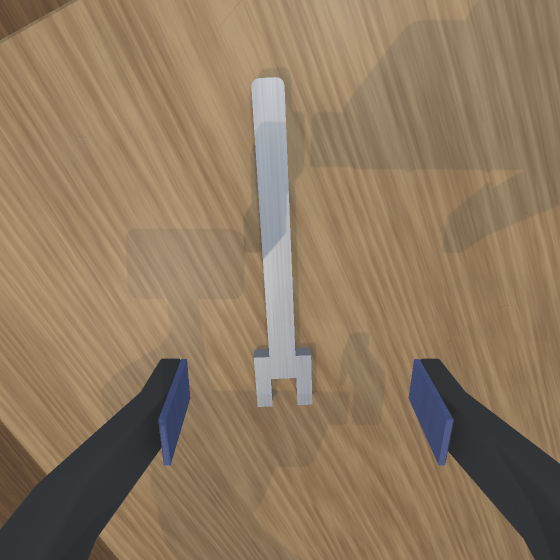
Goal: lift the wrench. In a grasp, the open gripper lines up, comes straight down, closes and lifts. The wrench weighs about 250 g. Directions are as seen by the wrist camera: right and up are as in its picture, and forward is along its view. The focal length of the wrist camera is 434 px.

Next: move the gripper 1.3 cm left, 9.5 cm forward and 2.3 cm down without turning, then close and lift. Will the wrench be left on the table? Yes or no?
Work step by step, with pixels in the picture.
Open fingertips: [199, 380] and [344, 381]
Their height above the table: 0.6 cm
Way in: clear.
The fingers overlap it by 0.3 cm from their tips.
Width at the pads: 3.4 cm
Once gripped, the pads press on it head-on.
Weight: about 250 g
Center of mass: [278, 277], 6.8 cm horizontally from the middle of where it's gripped
The pads can hold that.
Answer: No

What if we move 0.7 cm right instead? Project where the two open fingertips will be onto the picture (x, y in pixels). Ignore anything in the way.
[206, 378] and [428, 378]

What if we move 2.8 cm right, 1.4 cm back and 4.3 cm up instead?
[254, 273] and [493, 274]
